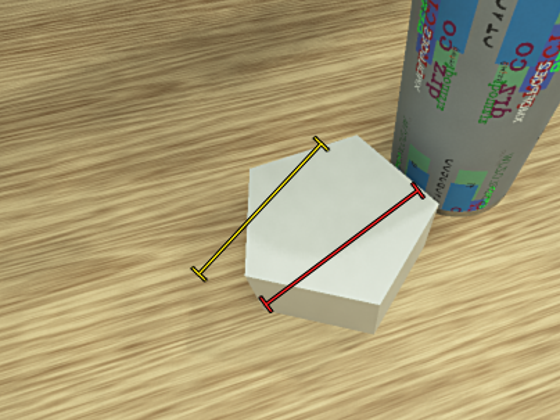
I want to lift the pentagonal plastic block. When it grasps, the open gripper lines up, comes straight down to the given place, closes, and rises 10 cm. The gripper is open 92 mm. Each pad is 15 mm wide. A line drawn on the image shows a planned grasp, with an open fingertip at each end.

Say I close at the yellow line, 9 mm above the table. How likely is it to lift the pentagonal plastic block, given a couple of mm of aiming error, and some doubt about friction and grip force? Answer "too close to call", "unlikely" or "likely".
unlikely
